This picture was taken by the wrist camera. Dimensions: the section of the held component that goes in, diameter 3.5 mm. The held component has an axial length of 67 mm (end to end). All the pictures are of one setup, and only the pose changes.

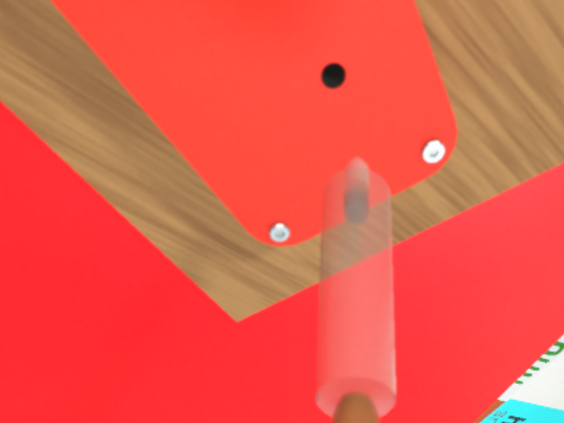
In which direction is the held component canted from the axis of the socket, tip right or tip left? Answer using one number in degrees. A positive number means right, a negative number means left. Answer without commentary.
10

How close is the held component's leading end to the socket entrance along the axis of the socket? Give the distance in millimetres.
21.6 mm

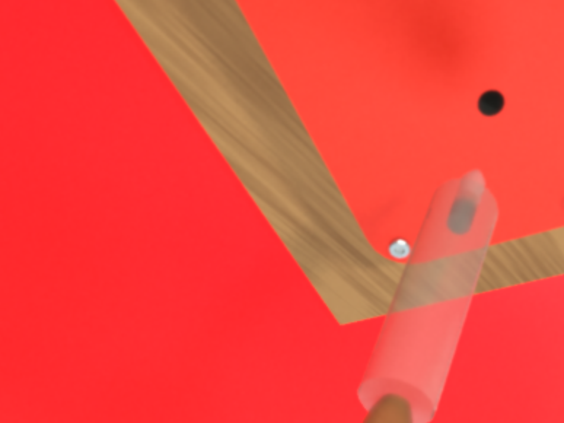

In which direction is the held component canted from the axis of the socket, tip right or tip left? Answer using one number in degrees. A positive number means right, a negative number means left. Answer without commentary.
11

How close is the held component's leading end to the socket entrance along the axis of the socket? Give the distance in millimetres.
14.0 mm

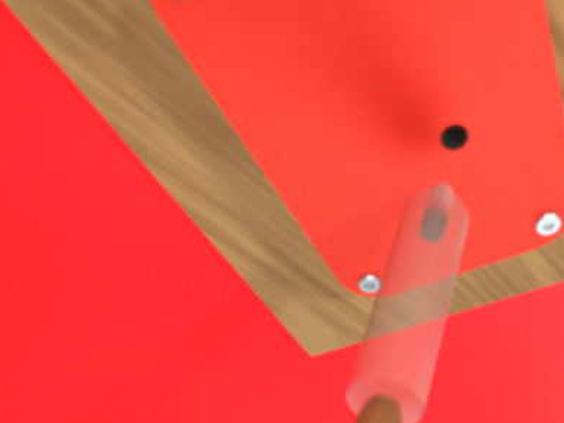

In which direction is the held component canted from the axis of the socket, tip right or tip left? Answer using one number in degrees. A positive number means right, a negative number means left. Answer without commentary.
13

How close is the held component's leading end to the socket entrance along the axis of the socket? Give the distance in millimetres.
5.9 mm

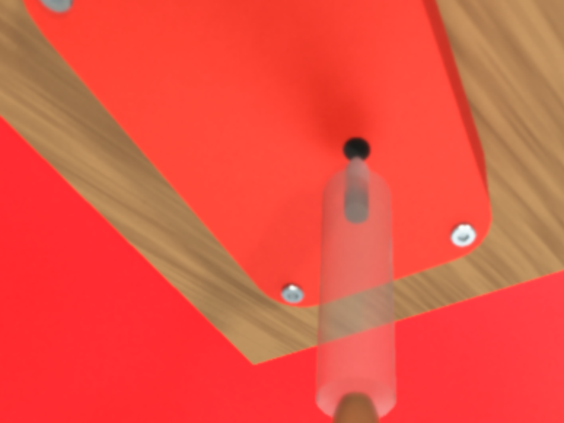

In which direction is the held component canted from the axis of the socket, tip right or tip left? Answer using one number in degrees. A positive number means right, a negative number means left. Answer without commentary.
0

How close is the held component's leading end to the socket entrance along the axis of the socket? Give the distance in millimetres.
2.5 mm

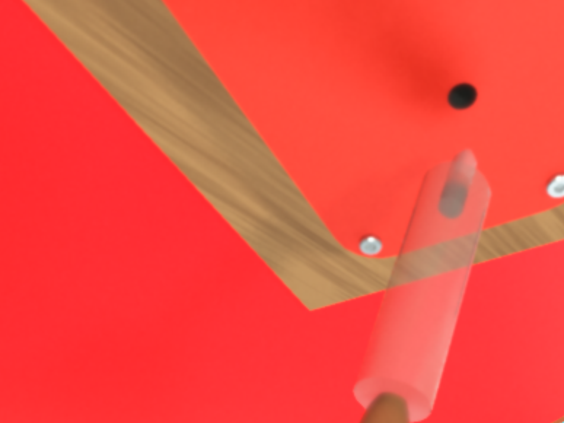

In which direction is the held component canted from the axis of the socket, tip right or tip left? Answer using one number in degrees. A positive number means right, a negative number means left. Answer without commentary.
15

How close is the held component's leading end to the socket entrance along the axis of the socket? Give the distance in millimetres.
6.0 mm

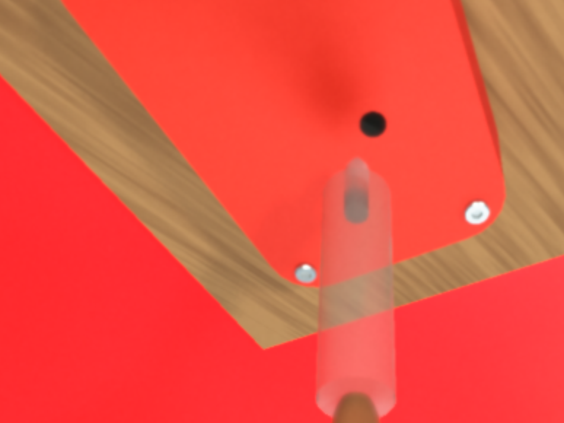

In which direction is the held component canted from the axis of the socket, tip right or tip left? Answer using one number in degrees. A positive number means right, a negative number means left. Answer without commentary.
0

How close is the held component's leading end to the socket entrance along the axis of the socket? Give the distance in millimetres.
6.4 mm

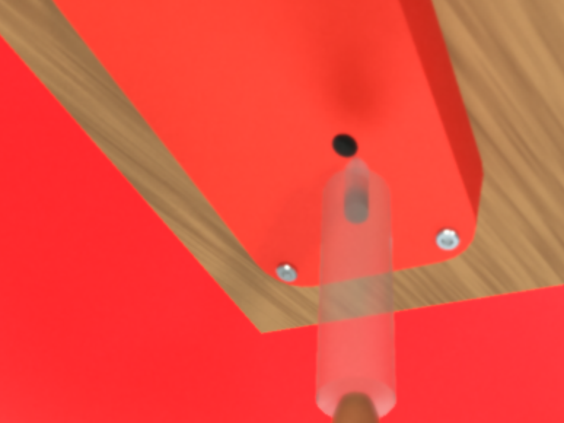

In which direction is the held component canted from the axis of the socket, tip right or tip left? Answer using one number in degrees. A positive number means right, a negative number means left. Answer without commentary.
-9

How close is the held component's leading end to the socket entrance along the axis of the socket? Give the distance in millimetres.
6.1 mm

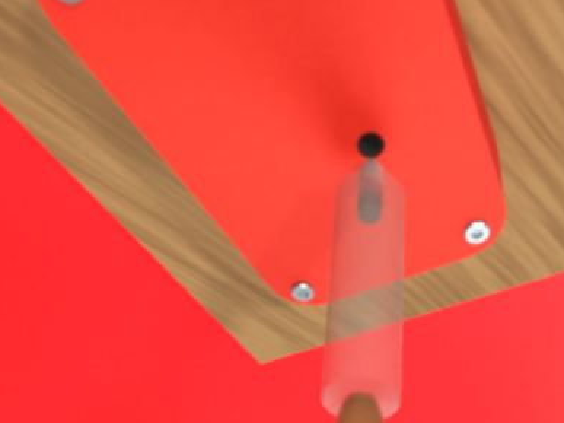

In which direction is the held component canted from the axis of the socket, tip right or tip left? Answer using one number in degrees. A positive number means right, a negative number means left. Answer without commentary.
2

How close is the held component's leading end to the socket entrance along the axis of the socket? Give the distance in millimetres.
1.8 mm
